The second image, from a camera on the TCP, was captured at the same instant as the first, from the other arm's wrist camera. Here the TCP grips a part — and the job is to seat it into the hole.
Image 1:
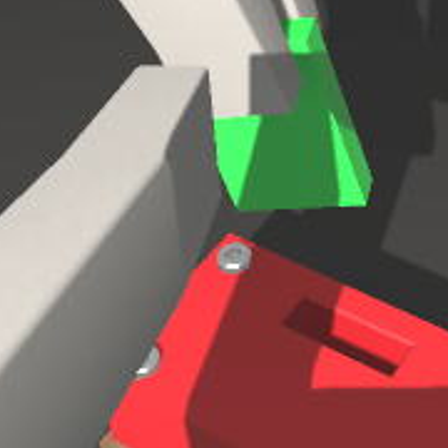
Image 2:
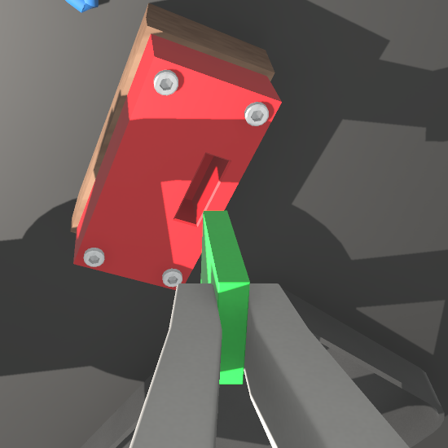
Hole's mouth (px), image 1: (345,333)
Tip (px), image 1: (305,195)
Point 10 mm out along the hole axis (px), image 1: (343,298)
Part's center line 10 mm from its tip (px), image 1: (289,155)
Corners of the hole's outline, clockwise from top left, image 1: (303,294), (411,344), (391,374), (280,322)
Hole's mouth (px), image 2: (201,191)
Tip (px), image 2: (213,253)
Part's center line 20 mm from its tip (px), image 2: (221,292)
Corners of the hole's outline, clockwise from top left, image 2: (206,154), (229,161), (196,225), (175,219)
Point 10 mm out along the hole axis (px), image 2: (205,209)
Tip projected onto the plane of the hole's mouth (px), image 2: (196,176)
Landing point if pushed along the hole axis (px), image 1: (315,338)
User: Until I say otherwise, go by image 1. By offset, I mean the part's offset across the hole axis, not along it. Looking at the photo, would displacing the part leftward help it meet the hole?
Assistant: No
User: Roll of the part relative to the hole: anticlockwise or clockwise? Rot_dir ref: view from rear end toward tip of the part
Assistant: Anticlockwise
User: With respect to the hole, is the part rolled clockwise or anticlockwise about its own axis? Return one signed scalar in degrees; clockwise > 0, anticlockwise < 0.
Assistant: -20.6
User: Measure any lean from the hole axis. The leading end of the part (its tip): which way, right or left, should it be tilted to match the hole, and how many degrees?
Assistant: Left, 12.9°
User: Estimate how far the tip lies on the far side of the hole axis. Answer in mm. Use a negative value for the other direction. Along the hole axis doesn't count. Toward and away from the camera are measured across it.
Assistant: 0
